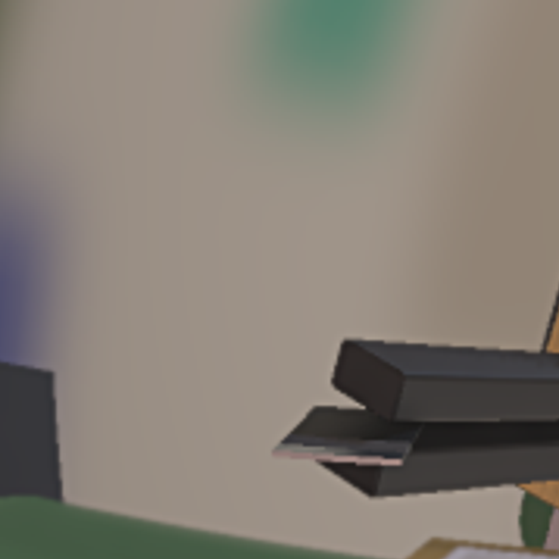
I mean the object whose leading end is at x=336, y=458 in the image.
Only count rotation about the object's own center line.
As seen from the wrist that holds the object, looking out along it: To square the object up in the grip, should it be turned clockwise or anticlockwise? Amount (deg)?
16° anticlockwise
